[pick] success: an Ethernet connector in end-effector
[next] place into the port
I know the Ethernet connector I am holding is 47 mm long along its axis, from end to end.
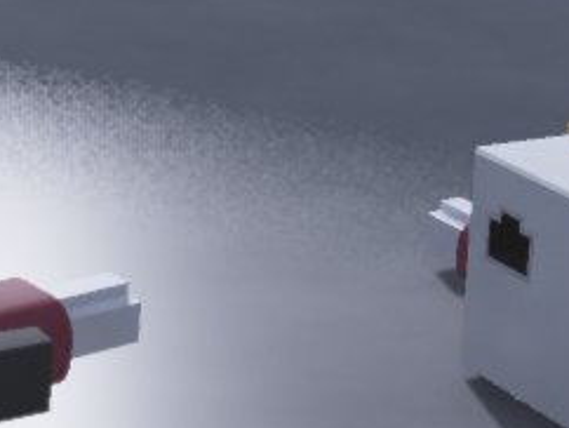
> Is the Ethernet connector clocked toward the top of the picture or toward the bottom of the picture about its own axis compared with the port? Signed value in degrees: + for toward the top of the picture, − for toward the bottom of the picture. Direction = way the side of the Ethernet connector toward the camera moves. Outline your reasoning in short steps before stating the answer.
Across its tip, its midline runs from (116, 335) to (119, 283)
Matched to the port, that would run from (117, 335) to (119, 282)
So it's rolled about 2° toward the bottom of the picture
Final answer: -2
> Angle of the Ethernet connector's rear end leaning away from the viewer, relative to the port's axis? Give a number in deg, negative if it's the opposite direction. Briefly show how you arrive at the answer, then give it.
Tip at (118, 309)
10 mm back along its center line: (65, 322)
If it were straight, that would be at (59, 319)
The difference has a component of 4.7 px toward the viewer
At about 2.59 px/mm, that's 4.7 / 2.59 = 1.8 mm
Its rear end leans asin(1.8 / 10) = 10° that way, so its tip points away from the viewer
Final answer: -10
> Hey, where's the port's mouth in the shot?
(508, 247)
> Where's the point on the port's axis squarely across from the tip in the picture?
(116, 310)
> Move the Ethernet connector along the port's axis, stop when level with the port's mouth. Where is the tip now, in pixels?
(511, 246)
